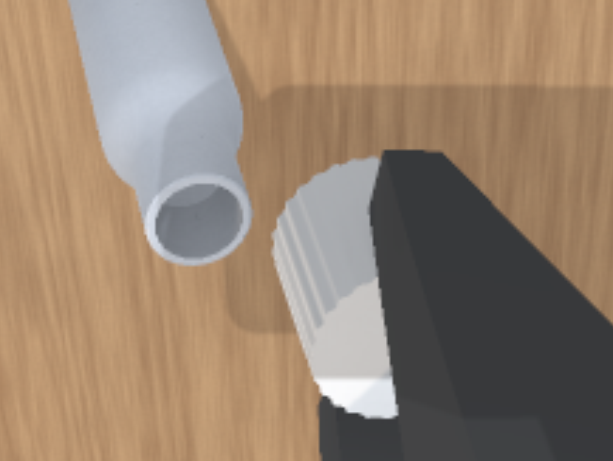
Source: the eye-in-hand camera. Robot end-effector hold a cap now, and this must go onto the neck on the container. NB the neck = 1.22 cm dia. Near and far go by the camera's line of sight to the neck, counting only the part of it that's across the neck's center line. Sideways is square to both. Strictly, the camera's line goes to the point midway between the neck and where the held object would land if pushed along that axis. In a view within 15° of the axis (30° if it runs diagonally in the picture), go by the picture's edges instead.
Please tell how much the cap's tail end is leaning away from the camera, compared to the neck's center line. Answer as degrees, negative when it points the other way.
0
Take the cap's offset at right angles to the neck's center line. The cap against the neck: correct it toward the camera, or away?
away
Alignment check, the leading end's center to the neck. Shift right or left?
left
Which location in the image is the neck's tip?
(198, 221)
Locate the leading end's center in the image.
(358, 232)
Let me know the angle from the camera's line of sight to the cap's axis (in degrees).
36°
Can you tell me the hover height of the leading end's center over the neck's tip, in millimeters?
13.8 mm
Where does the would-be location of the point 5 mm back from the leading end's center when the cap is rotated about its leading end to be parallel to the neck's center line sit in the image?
(368, 259)
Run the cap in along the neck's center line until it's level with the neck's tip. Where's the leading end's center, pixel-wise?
(330, 164)
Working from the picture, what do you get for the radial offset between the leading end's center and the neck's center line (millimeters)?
15.7 mm
